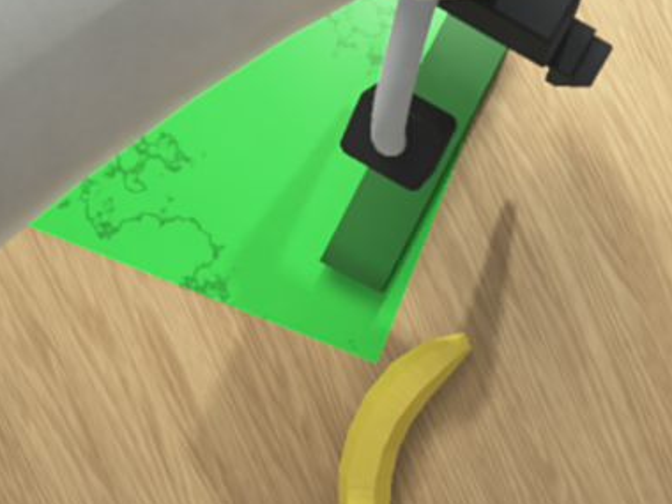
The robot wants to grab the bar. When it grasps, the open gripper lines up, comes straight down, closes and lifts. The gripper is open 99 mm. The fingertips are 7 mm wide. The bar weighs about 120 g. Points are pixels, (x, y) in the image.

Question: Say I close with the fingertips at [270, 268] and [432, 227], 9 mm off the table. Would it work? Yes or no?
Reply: No
